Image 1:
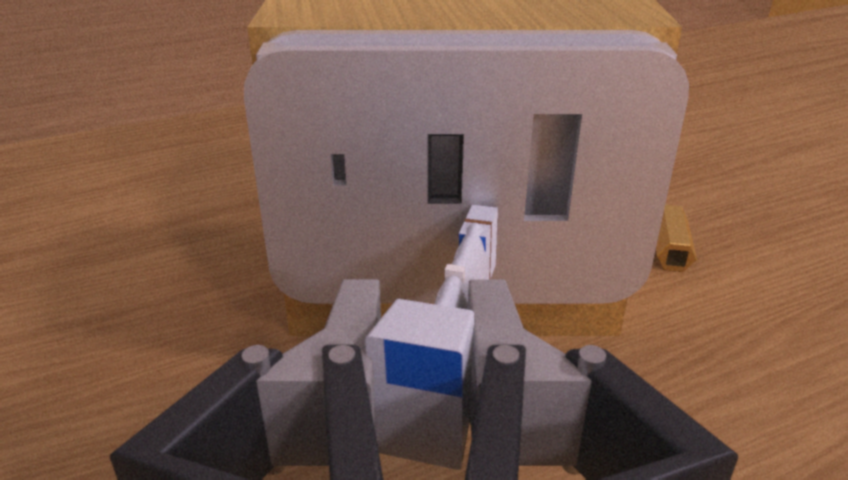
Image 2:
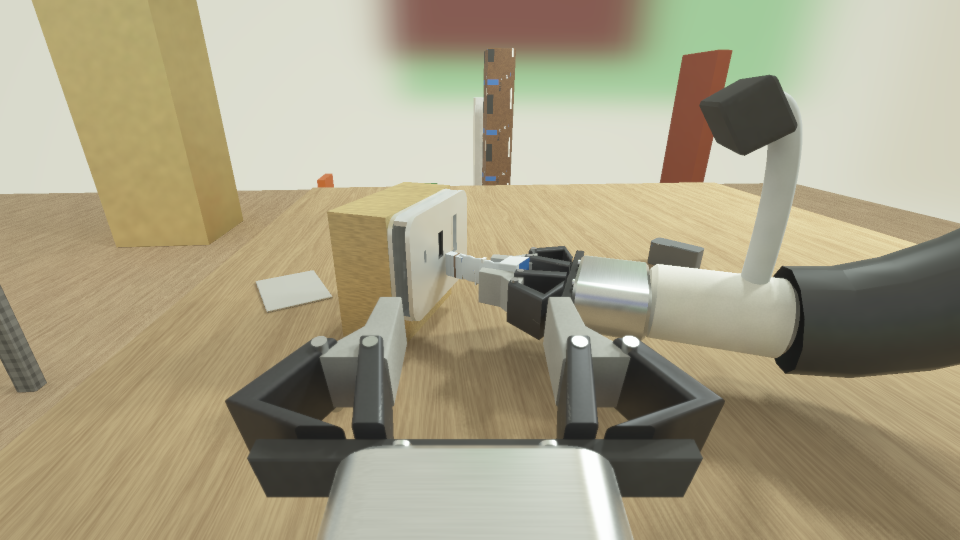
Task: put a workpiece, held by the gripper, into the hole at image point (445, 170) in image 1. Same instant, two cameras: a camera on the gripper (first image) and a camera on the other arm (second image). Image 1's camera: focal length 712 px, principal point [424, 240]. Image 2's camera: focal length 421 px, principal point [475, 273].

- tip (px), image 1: [484, 233]
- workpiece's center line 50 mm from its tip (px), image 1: [432, 362]
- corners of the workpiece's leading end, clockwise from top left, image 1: [473, 204], [497, 207], [495, 261], [472, 258]
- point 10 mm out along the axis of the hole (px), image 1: [446, 190]
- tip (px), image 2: [448, 263]
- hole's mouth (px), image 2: [440, 244]
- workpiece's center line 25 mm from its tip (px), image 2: [476, 270]
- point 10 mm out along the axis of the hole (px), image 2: [454, 246]
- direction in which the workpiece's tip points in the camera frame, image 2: [-0.82, -0.22, 0.52]
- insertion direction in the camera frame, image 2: [-0.95, -0.13, 0.29]
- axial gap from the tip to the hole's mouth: 1 mm
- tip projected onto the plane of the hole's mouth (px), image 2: [446, 262]
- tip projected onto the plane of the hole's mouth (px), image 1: [484, 231]
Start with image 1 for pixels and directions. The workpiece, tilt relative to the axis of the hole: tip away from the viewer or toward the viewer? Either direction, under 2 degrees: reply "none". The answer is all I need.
away
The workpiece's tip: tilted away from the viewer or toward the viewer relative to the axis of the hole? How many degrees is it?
away, 2.7 degrees
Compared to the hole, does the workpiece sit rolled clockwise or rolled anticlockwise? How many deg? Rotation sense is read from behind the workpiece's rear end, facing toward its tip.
anticlockwise, 1.5 degrees
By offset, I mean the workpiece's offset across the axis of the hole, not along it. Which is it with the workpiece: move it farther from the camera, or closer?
Move it closer to the camera, 19 mm.
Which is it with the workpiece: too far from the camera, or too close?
Too far from the camera, 19 mm.
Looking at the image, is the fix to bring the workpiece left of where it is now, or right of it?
The fix is to bring it left.
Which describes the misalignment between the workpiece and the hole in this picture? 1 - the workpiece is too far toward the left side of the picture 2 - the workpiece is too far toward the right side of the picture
2
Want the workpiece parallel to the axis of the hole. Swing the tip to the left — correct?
yes
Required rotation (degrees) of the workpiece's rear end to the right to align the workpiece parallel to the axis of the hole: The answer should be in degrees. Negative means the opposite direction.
15.8
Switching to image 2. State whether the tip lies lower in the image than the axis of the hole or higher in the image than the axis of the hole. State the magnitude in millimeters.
lower, 13 mm
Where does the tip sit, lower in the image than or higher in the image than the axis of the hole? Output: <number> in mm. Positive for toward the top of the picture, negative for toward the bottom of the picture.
-13
